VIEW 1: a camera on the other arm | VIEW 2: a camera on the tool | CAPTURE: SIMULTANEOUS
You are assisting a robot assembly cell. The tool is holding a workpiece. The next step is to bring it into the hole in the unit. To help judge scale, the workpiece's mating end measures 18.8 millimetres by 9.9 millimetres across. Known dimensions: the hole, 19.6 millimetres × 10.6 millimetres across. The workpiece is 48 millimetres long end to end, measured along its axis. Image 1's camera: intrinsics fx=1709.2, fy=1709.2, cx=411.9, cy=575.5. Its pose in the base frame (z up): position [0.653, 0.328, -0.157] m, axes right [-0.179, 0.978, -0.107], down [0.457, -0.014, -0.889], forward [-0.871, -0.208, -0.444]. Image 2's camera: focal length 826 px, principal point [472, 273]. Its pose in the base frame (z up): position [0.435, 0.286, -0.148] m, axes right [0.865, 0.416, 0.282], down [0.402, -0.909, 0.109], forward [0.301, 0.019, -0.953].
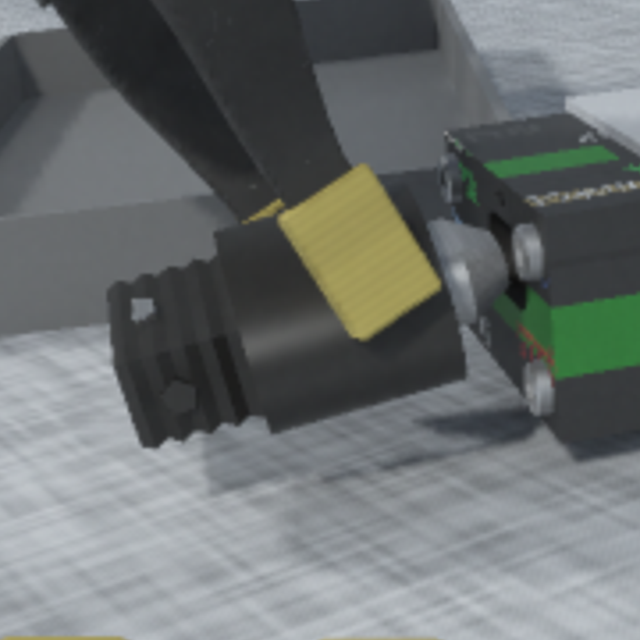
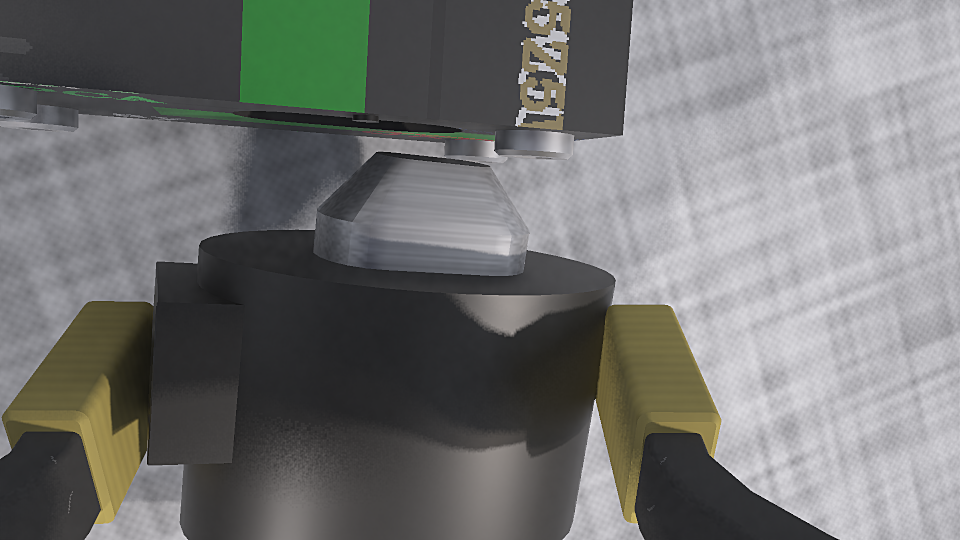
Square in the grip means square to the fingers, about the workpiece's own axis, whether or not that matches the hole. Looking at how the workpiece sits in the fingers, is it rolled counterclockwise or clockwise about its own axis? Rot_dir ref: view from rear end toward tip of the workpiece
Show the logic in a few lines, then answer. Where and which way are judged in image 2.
Across its tip, its midline runs from [377, 153] to [487, 165]
Square in the fingers, that would run from [375, 151] to [491, 167]
So it's rolled about 19° clockwise
So: clockwise
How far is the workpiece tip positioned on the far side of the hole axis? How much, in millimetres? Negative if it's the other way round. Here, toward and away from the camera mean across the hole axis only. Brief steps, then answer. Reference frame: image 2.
Image 2: tip at [434, 159], hole at [351, 122]
Image 1: tip at [498, 258], hole at [507, 260]
Let g be the gap along the axis, d the offset away from image 2's camera, and s the offset to the right in image 2
s ≈ 7.2 mm
In image 2 it looks 2.5 mm out along the axis: 1.0 g + 0.07 d = 2.5
In image 1 it looks -0.4 mm across the axis (down is positive): 0.99 d + 0.11 s = -0.4
Solving: g = 2.6 mm, d = -1.2 mm
So: -1.2
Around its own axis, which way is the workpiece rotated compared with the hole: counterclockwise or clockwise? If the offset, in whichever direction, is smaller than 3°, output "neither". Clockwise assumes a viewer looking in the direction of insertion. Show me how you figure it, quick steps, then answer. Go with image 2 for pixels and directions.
Across its tip, its midline runs from [377, 153] to [487, 165]
Matched to the hole, that would run from [376, 152] to [489, 165]
So it's rolled about 5° clockwise
So: clockwise
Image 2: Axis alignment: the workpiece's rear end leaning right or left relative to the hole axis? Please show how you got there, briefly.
Tip at [434, 159]
30 mm back along its center line: [393, 482]
If it were straight, that would be at [414, 500]
The difference has a component of 21.3 px left
At about 11.06 px/mm, that's 21.3 / 11.06 = 1.9 mm
Its rear end leans asin(1.9 / 30) = 4° that way, so its tip points right
So: left
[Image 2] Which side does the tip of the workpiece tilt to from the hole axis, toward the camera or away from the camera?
toward
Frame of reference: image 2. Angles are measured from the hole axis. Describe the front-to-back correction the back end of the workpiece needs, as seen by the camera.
Leaning toward the camera
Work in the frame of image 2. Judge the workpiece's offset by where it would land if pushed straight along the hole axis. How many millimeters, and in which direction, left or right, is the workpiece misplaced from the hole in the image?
7.2 mm, right
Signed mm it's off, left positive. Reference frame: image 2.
-7.2 mm
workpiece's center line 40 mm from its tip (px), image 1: [186, 347]
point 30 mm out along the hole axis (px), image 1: [276, 298]
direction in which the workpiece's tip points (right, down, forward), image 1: [0.96, -0.28, 0.04]
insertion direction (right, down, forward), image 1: [0.97, -0.18, 0.13]
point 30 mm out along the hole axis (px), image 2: [335, 464]
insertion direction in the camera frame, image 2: [0.06, -0.99, -0.10]
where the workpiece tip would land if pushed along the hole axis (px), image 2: [435, 127]
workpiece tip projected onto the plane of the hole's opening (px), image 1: [519, 254]
